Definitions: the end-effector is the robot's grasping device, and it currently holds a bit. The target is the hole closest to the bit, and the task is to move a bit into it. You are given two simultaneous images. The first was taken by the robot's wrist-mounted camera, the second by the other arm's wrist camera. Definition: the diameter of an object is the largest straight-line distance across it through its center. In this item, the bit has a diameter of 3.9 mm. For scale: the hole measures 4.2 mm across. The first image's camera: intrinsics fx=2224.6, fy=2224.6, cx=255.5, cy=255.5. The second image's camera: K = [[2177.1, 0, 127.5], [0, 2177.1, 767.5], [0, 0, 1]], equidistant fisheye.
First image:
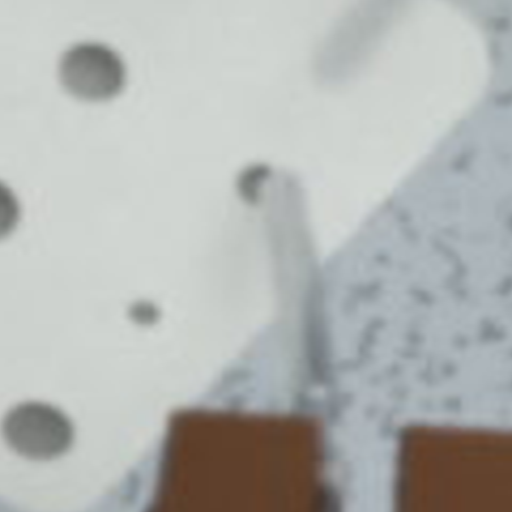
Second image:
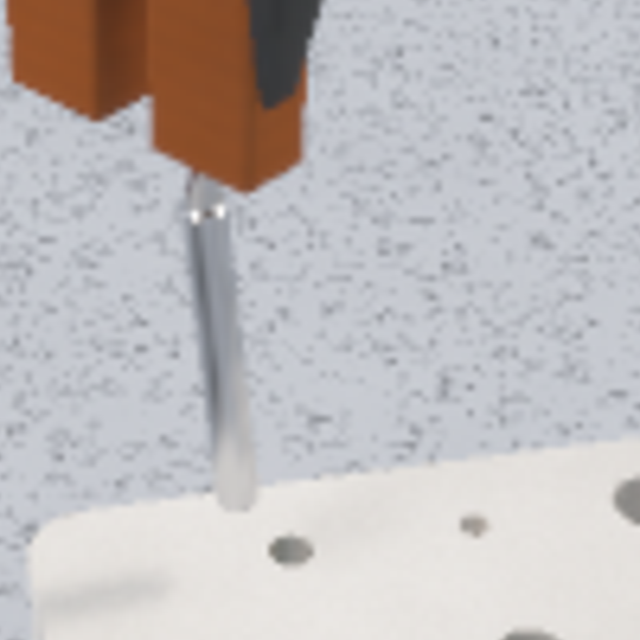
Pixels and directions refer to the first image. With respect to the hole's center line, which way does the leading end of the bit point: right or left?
Left

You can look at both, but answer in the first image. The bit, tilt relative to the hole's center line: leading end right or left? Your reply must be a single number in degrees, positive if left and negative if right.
9

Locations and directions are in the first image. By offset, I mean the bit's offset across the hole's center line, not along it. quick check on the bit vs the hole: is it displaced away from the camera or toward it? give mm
toward the camera, 4.8 mm

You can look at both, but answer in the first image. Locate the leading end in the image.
(281, 186)

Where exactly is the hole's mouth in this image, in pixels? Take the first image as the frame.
(259, 185)

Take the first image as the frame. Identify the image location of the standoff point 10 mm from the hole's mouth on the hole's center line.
(249, 249)

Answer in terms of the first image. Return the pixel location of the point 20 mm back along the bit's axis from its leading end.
(304, 332)

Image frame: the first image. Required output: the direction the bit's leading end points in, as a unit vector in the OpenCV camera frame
[-0.07, -0.57, 0.82]

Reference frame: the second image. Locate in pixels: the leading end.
(238, 502)

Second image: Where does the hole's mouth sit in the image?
(290, 551)

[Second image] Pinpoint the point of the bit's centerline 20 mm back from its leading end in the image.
(215, 305)

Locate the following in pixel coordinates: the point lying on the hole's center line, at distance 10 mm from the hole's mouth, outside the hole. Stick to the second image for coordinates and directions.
(294, 467)

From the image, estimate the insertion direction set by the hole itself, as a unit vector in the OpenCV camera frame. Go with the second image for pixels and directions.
[0.02, 0.66, 0.75]

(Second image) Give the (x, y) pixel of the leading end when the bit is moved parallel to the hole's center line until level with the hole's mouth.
(237, 564)

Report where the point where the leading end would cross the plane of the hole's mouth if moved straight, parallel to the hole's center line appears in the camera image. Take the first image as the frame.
(287, 139)

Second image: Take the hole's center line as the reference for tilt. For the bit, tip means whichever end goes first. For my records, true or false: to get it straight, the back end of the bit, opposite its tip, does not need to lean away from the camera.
True

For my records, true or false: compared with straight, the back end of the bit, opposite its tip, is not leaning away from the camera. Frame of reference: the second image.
False
